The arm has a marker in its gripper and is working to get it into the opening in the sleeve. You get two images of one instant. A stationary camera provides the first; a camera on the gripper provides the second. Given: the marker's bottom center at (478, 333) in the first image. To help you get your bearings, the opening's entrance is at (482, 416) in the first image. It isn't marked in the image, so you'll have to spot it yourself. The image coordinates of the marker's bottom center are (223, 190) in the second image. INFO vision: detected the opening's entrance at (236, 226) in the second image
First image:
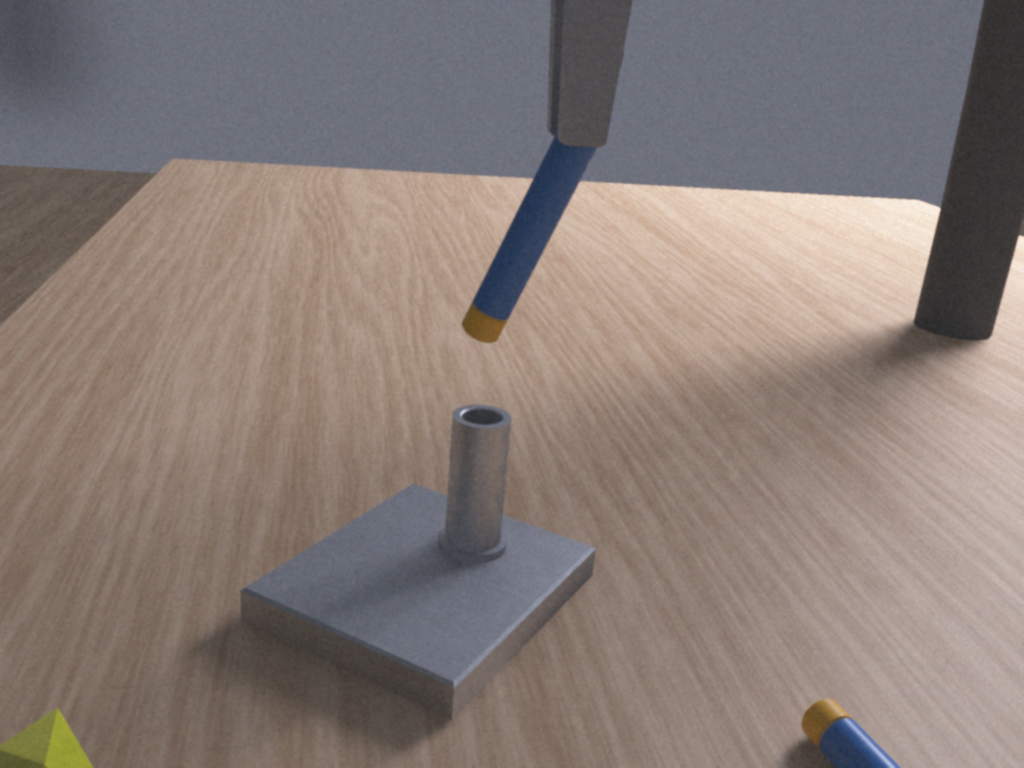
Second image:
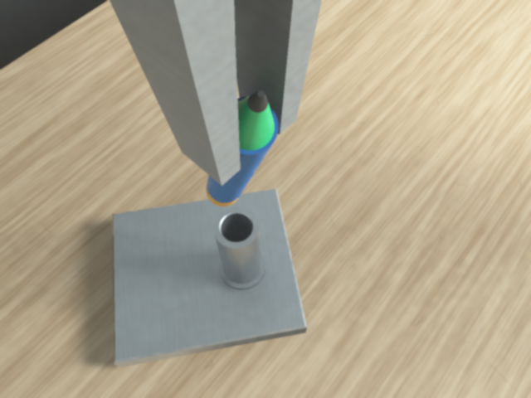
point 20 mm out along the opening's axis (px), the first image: (486, 352)
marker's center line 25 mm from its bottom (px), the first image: (516, 258)
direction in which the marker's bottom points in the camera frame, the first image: [-0.44, 0.80, 0.41]
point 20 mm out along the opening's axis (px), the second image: (232, 202)
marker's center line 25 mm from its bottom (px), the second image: (229, 174)
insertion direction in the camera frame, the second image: [0.00, 0.50, 0.87]
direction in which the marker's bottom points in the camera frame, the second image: [-0.17, 0.18, 0.97]
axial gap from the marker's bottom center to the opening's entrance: 25.9 mm
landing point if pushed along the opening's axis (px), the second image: (229, 223)
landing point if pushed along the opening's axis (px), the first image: (472, 416)
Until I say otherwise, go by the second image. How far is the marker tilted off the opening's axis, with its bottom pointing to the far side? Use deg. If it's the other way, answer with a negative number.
20.9
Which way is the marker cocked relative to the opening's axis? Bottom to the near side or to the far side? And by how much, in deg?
20.9° to the far side
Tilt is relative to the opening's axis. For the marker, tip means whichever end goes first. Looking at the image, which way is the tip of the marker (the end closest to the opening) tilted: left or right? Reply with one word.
left
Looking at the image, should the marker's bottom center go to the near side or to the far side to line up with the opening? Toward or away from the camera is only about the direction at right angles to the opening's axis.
near side
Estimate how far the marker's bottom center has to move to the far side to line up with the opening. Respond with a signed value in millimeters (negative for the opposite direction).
-1.9
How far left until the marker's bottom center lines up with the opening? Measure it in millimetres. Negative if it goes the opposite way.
-2.5
